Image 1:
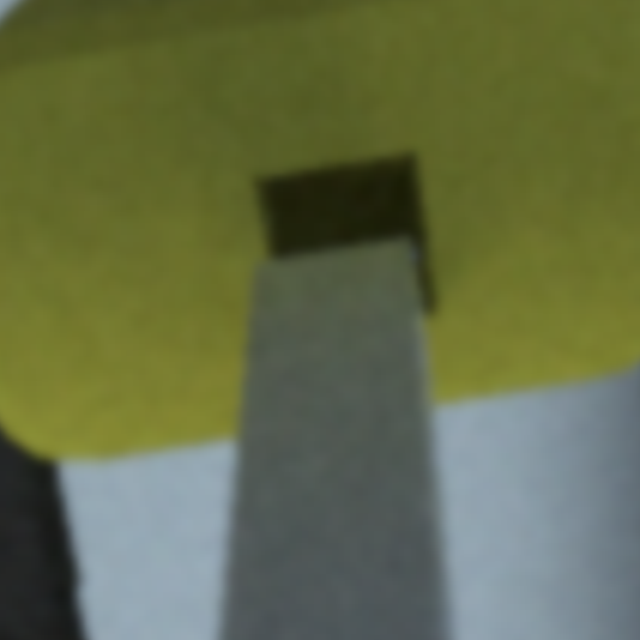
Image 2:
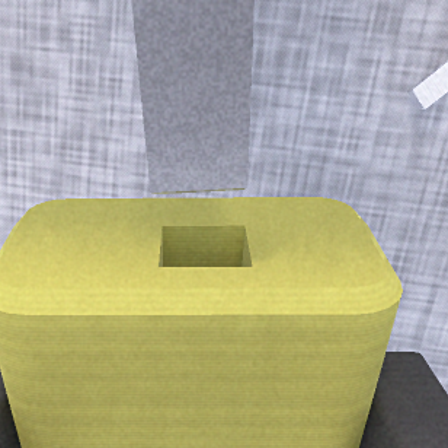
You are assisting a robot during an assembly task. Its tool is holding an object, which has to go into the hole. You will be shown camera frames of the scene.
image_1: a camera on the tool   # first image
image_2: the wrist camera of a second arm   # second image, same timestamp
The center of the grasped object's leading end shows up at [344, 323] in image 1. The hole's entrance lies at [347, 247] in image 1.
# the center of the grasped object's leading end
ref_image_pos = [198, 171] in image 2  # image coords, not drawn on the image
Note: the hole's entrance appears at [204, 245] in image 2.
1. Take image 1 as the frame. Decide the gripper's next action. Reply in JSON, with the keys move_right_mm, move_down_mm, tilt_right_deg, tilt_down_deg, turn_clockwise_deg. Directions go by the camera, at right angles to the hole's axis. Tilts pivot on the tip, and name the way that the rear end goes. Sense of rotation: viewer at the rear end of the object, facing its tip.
{"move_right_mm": 0.4, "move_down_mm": -2.5, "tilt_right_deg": 1, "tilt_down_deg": -7, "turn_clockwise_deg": 0}
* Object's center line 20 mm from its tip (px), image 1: [344, 467]
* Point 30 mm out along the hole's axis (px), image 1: [365, 371]
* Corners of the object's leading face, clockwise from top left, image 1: [254, 261], [410, 235], [431, 385], [281, 408]
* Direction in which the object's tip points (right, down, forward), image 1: [0.01, -0.55, 0.84]
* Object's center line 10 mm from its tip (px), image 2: [194, 57]
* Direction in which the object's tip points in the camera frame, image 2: [0.07, 0.71, 0.71]
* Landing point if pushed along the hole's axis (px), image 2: [197, 255]
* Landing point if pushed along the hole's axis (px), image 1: [340, 290]
